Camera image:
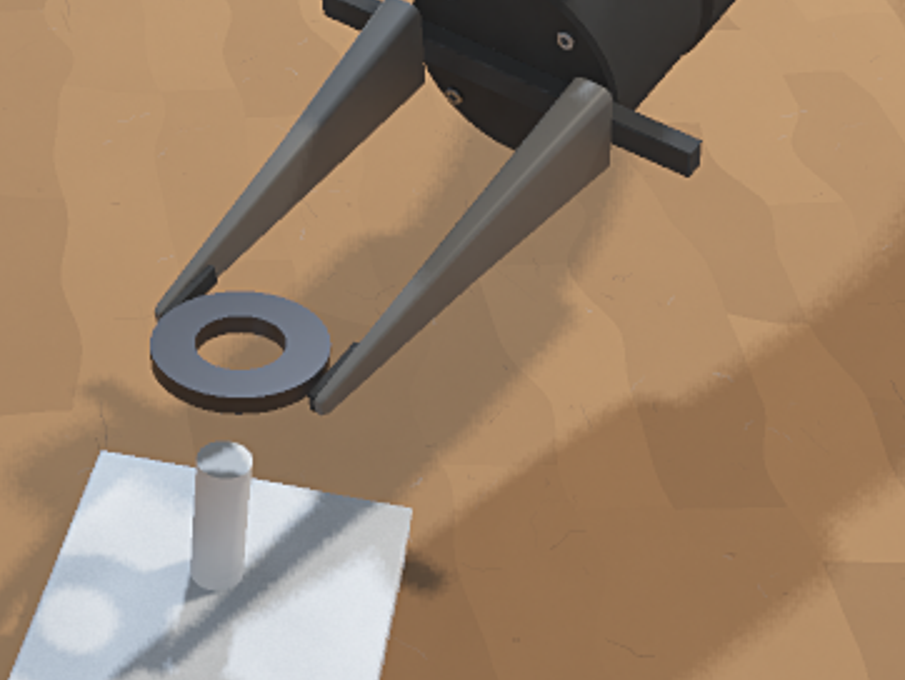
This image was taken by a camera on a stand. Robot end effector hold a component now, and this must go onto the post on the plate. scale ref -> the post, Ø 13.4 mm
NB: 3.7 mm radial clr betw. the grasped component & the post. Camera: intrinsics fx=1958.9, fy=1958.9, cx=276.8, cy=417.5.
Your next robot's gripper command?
Tilt the component's back end 3° right and 3° towards the camera, pivoting on its bottom. Then slide it straight on.
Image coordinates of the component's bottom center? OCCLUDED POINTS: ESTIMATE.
(240, 359)
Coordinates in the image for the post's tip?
(224, 459)
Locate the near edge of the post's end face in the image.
(223, 478)
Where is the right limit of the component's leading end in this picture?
(330, 362)
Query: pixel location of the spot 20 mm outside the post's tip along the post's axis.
(229, 395)
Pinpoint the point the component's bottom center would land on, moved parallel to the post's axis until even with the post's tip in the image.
(232, 461)
